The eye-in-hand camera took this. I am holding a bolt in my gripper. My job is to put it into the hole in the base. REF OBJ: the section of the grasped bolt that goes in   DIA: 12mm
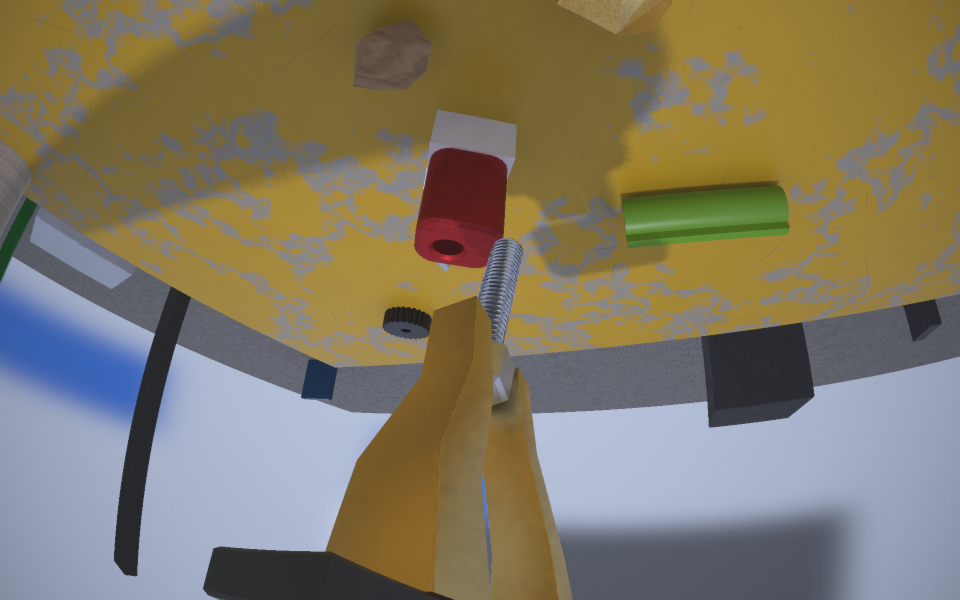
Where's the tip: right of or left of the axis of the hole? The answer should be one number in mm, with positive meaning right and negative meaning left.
23
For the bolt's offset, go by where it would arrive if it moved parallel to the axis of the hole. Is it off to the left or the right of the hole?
right
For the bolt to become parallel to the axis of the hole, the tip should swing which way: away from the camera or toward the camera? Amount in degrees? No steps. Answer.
19° toward
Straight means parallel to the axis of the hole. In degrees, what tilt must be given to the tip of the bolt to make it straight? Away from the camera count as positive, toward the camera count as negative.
-19°
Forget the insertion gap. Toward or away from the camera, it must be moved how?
Away from the camera
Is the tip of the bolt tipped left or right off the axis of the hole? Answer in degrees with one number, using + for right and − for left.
9
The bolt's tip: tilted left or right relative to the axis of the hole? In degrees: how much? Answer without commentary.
9° right
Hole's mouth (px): [447, 250]
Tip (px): [508, 249]
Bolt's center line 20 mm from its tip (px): [498, 285]
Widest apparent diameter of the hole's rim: 31 px
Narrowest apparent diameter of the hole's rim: 16 px
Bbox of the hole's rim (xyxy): [432, 241, 463, 258]
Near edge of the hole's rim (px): [447, 241]
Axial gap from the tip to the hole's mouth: 4 mm
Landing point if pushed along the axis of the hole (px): [508, 239]
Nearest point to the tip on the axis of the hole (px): [446, 259]
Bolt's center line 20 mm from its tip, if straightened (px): [505, 297]
